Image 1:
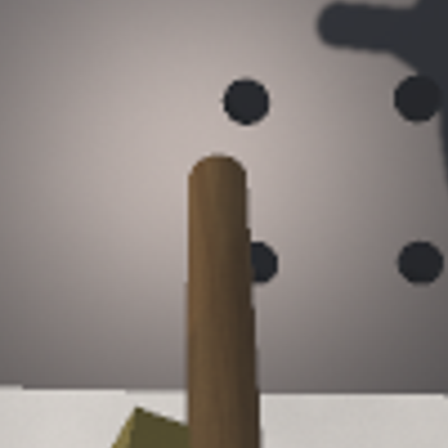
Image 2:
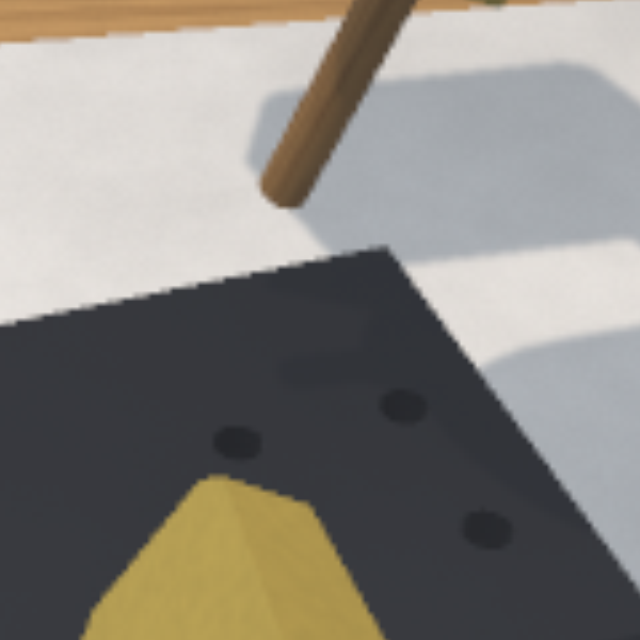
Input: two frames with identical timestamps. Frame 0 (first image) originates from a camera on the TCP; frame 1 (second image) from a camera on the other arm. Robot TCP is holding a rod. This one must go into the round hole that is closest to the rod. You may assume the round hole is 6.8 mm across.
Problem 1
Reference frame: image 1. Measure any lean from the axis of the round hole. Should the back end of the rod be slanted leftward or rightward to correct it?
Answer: It should be slanted leftward.

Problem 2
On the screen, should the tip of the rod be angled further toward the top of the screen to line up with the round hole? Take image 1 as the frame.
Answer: No

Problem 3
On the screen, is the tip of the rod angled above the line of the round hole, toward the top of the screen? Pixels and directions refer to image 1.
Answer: Yes

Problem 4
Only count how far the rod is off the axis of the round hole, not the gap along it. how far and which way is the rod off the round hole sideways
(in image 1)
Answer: 3 mm right

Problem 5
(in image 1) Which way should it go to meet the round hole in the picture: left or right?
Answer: Left

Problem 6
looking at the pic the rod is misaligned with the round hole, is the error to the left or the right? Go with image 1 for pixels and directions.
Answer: to the right
